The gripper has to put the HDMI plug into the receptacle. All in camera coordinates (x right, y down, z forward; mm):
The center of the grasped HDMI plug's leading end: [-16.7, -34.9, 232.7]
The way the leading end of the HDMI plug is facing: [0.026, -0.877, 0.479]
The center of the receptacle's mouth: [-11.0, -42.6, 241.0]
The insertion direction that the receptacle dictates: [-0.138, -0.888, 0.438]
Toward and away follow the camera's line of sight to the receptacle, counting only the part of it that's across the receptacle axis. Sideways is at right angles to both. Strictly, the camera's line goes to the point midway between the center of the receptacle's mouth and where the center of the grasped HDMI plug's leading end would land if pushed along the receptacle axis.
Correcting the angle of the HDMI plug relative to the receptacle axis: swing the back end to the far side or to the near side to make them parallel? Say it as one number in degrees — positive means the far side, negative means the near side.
+3
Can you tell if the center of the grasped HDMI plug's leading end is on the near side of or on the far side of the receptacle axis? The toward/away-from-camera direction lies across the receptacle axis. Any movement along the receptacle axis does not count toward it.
near side
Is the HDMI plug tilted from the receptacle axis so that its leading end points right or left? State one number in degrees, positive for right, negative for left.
+9
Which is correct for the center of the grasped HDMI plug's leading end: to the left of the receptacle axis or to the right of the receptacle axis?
left
